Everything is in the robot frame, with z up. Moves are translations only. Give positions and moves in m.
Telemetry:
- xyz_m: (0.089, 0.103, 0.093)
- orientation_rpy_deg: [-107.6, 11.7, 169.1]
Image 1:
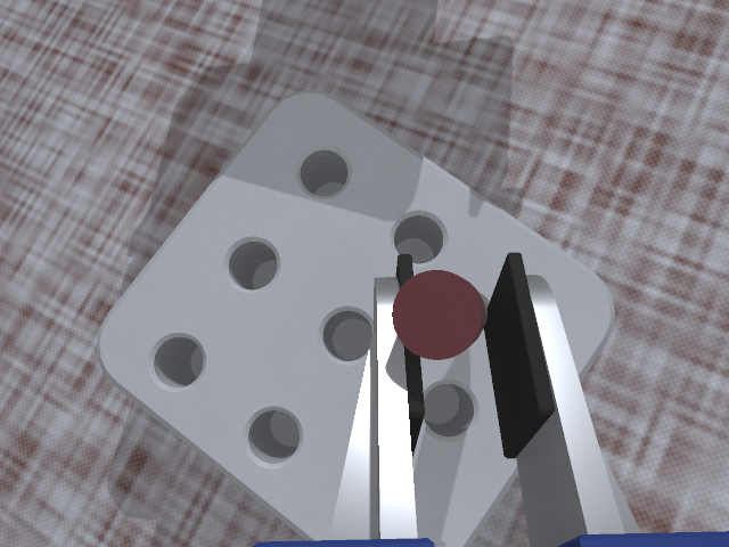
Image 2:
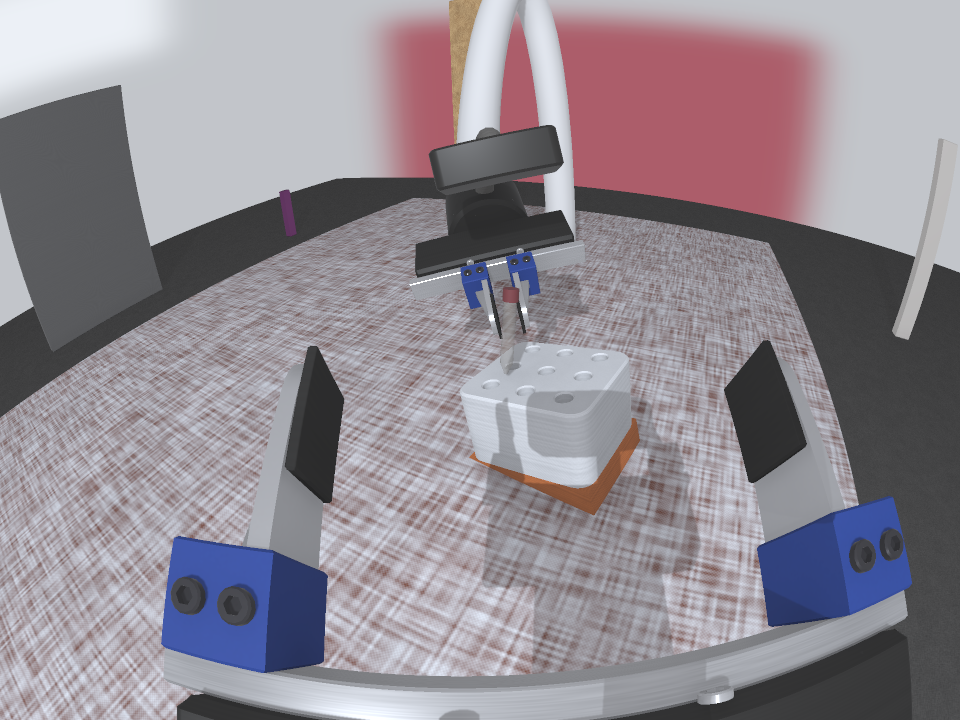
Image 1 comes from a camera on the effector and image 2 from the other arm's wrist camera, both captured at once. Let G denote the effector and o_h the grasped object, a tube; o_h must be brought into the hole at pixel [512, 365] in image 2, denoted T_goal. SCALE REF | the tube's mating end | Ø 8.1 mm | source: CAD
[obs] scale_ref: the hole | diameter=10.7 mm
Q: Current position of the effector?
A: (0.089, 0.103, 0.093)
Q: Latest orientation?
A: [-107.6, 11.7, 169.1]
